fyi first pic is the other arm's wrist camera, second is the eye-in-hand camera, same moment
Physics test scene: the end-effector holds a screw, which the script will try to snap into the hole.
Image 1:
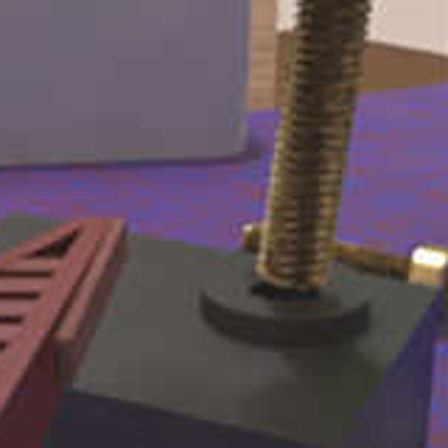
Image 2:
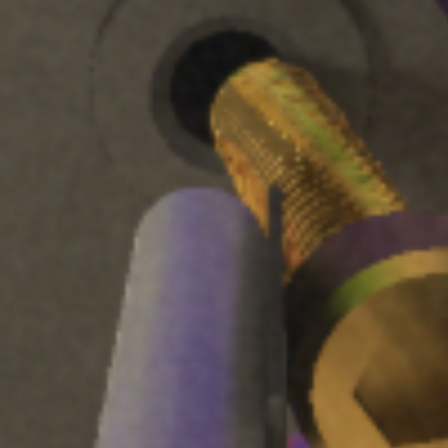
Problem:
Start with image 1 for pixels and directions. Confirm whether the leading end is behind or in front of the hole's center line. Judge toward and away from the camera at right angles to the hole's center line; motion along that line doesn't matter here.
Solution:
In front
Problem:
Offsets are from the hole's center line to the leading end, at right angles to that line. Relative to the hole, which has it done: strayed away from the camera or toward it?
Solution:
toward
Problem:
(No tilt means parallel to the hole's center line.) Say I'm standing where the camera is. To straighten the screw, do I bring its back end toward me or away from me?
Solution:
Away
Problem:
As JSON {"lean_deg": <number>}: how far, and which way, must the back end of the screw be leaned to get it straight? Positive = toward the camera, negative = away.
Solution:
{"lean_deg": -6.1}
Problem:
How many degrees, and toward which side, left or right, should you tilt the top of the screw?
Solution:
4.9 degrees, left
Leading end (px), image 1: [293, 274]
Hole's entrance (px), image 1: [286, 282]
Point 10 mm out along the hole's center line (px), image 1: [289, 224]
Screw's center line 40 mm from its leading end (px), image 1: [329, 39]
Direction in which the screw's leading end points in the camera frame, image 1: [-0.14, 0.95, 0.28]
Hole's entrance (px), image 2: [232, 97]
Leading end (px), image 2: [268, 116]
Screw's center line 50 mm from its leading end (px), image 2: [399, 333]
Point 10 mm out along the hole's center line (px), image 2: [236, 130]
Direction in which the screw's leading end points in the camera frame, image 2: [-0.19, -0.44, 0.88]
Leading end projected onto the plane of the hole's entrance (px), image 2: [266, 107]
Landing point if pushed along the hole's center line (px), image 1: [292, 290]
